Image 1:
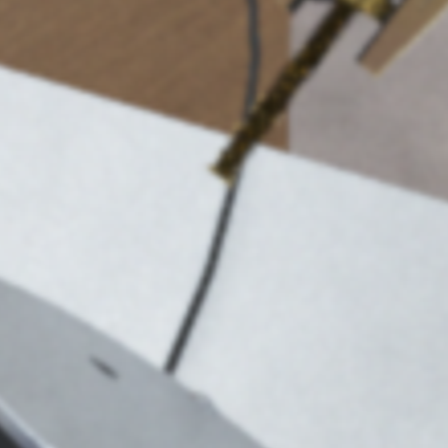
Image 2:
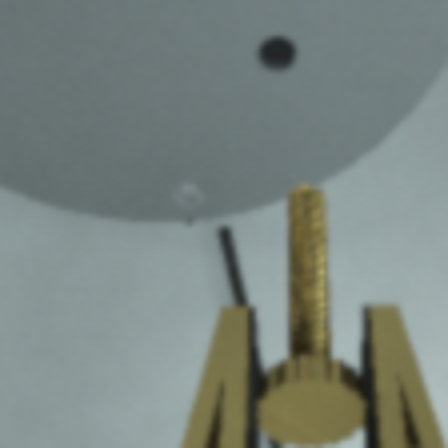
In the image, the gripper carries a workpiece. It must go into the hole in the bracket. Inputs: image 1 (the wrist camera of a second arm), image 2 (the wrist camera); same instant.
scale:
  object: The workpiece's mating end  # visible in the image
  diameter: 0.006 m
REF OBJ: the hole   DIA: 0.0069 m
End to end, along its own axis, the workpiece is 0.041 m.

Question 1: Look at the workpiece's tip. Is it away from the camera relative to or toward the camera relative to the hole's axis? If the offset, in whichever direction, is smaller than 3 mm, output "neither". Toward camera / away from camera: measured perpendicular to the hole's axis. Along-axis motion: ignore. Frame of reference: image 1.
neither

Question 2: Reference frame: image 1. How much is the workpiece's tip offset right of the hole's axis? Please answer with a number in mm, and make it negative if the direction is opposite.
-4
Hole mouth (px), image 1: [104, 368]
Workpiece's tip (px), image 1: [218, 177]
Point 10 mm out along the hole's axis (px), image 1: [136, 325]
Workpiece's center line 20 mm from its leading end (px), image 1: [289, 83]
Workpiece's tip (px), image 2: [306, 199]
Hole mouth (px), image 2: [277, 54]
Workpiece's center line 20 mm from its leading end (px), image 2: [308, 296]
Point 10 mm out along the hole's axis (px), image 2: [278, 88]
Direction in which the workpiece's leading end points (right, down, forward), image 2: [-0.01, -0.78, 0.62]
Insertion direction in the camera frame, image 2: [-0.02, -0.78, 0.63]
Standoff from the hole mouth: 40 mm
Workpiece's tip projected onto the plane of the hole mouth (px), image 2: [301, 46]
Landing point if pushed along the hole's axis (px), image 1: [85, 355]

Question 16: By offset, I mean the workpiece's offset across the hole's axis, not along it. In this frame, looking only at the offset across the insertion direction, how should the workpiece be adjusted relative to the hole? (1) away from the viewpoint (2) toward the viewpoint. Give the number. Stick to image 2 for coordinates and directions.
1
